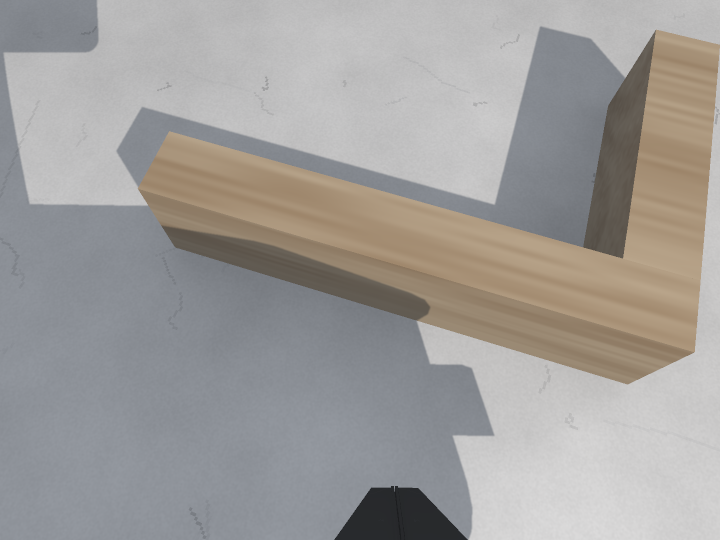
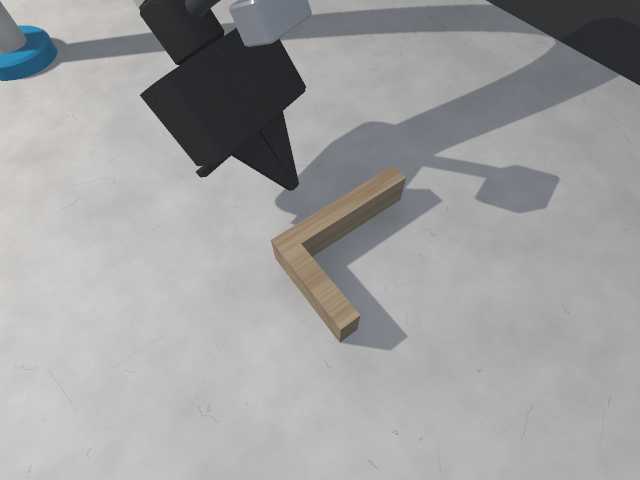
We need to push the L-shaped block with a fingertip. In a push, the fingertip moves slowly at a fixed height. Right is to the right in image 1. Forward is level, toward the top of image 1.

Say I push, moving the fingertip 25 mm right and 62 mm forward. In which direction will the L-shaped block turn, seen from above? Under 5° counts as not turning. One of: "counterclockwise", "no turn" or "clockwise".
no turn

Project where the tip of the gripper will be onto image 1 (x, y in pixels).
(484, 241)

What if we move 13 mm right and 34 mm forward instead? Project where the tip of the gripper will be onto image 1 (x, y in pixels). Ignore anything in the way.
(446, 346)

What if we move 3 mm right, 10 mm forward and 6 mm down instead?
(402, 451)

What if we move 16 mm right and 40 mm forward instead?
(454, 322)
